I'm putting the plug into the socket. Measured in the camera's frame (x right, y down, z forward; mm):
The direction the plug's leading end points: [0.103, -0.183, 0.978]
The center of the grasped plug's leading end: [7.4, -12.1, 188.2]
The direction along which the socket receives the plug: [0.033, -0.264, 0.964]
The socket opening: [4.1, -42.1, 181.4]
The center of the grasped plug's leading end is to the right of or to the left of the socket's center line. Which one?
Right
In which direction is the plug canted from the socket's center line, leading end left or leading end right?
Right
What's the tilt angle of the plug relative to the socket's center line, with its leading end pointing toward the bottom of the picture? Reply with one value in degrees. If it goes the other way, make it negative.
5
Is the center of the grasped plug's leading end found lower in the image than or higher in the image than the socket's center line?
Lower
